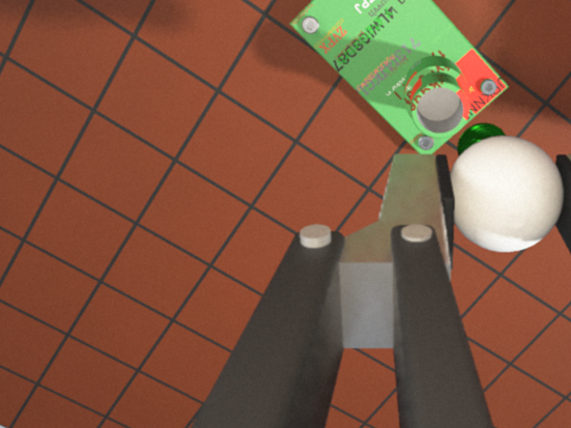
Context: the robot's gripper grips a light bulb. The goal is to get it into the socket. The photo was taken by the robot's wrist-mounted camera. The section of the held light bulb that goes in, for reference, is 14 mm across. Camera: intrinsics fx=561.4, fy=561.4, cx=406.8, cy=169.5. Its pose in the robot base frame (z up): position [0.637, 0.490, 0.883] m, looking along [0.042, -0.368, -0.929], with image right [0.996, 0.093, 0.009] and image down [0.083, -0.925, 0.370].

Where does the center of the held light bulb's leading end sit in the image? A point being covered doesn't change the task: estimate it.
[482, 146]
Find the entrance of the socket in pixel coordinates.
[440, 110]
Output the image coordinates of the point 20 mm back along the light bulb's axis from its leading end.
[495, 176]
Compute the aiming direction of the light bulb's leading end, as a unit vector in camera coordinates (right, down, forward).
[-0.03, -0.38, 0.92]
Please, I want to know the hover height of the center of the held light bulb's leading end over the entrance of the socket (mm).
32.1
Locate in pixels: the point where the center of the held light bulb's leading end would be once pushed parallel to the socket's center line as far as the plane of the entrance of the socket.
[468, 113]
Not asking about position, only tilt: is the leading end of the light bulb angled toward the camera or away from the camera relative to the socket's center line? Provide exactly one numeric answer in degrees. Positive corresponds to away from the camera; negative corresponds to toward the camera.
-1
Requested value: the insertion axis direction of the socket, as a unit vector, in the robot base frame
[0.00, 0.00, -1.00]
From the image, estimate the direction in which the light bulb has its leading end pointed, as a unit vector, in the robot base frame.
[-0.03, 0.01, -1.00]
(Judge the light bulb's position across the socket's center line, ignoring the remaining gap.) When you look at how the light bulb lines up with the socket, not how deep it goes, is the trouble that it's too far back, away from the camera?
Yes
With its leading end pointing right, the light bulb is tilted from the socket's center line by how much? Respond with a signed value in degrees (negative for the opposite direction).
-1
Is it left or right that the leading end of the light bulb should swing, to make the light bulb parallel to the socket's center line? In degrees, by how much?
1° right
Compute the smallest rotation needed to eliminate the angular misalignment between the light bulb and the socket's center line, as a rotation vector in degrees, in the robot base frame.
[-1, -2, 0]
